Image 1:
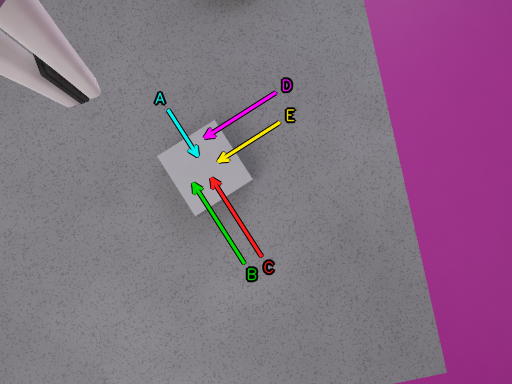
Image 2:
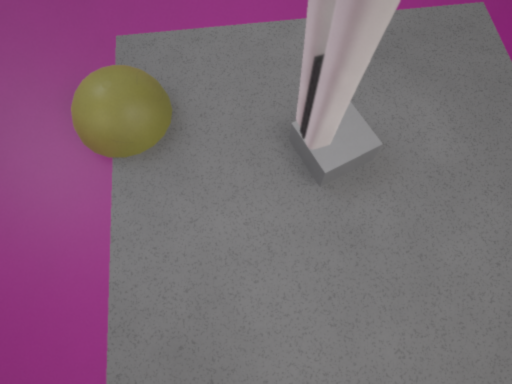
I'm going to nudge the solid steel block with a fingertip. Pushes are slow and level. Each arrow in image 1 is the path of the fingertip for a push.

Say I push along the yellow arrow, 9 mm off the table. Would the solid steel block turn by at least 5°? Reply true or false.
false
